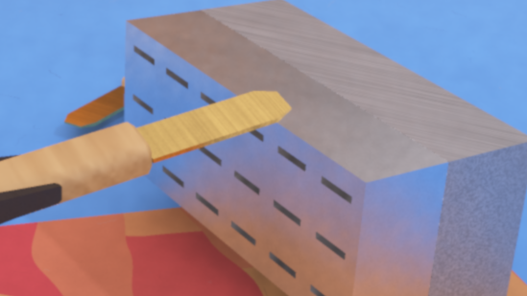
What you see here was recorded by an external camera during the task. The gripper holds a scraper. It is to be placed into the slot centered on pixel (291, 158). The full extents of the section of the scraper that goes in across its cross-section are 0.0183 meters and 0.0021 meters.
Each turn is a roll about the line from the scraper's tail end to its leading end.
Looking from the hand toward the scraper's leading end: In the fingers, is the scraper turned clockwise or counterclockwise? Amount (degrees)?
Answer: Clockwise, 12 degrees
